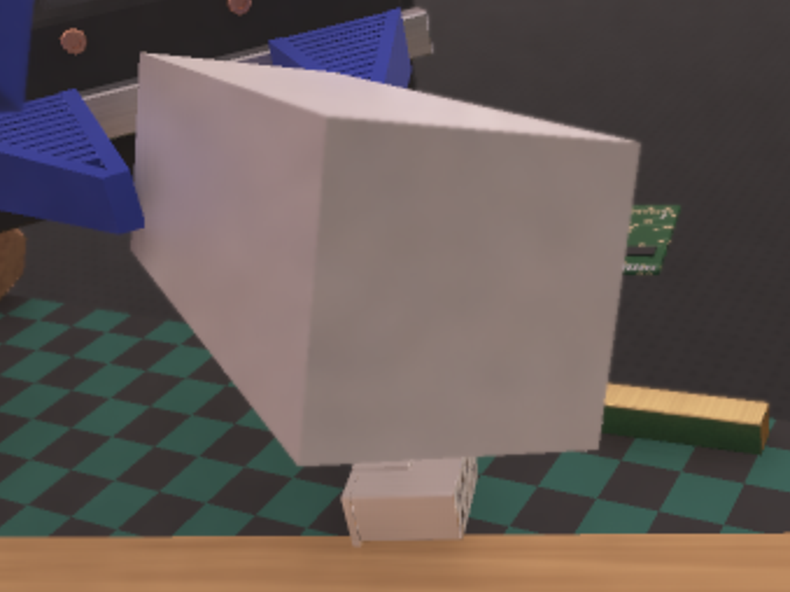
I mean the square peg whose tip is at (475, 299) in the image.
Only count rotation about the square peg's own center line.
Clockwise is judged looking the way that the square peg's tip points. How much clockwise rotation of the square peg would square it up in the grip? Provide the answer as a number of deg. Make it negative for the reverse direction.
20

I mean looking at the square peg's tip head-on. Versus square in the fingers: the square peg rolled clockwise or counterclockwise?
Clockwise

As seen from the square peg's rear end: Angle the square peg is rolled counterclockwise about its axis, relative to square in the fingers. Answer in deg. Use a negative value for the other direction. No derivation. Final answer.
20

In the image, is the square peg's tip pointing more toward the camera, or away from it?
Toward

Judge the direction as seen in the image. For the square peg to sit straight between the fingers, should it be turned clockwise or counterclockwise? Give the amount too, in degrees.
20 degrees counterclockwise
